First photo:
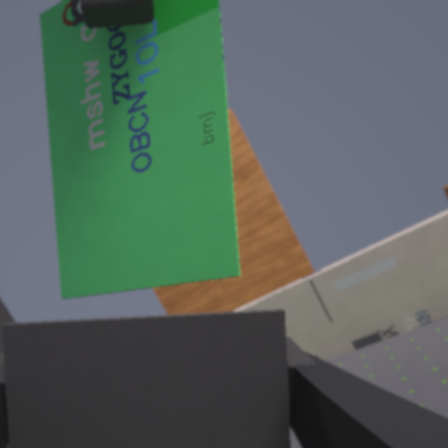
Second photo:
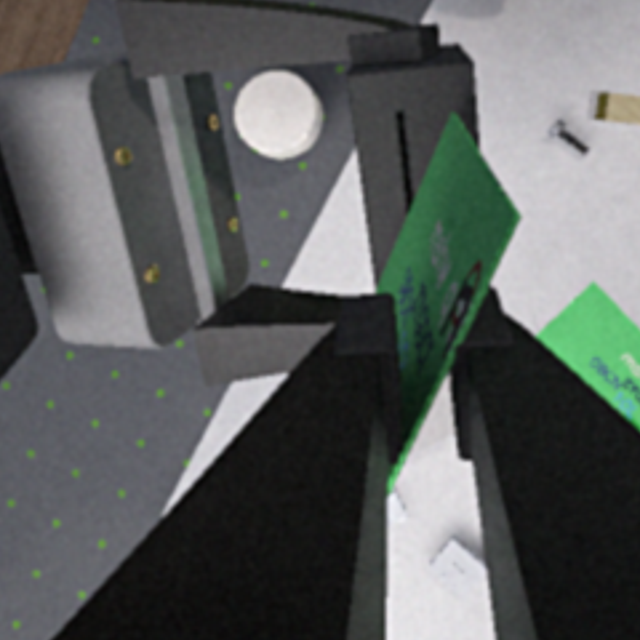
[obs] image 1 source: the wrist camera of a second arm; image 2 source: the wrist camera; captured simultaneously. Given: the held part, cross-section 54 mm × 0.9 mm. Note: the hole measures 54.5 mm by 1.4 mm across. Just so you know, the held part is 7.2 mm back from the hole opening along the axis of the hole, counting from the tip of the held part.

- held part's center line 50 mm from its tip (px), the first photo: (126,103)
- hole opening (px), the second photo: (412,223)
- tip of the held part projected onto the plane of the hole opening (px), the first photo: (141,316)

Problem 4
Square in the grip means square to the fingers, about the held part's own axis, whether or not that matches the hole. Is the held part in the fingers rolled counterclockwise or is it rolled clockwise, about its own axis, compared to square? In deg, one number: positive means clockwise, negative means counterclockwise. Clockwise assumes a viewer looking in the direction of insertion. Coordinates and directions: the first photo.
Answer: +26
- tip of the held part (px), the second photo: (408,219)
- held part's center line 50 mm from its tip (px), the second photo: (417,298)

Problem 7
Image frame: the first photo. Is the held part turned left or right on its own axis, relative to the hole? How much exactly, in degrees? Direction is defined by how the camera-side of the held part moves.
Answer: left, 29 degrees
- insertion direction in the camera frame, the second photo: [-0.03, -0.36, 0.93]
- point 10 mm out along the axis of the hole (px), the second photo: (412,236)

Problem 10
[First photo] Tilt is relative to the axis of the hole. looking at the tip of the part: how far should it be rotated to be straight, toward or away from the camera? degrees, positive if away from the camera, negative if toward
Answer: +2°

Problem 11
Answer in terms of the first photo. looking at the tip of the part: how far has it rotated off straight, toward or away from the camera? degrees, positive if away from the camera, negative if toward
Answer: -2°
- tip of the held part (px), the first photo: (140,289)
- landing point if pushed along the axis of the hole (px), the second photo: (407,210)

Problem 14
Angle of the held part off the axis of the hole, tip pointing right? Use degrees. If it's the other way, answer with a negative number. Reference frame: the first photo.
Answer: +1

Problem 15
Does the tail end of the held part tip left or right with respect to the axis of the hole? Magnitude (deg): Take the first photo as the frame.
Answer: left, 1 degree
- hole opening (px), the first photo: (154,315)
